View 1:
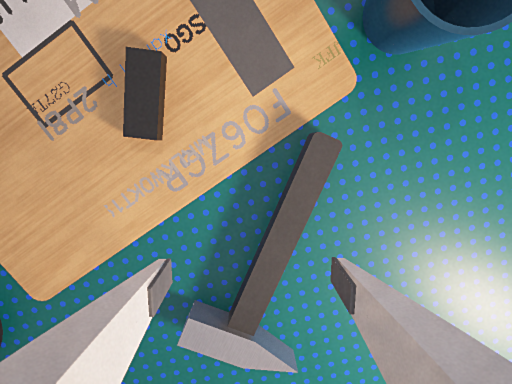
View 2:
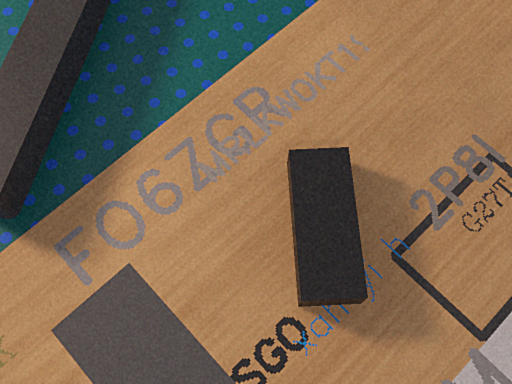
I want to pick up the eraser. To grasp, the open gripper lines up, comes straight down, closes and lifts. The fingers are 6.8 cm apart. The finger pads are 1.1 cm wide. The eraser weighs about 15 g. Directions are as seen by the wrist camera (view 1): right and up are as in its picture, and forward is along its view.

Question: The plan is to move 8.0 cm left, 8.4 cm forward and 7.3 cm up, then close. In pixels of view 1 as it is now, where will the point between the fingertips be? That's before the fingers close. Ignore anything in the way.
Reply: (142, 137)

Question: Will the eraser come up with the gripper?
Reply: Yes
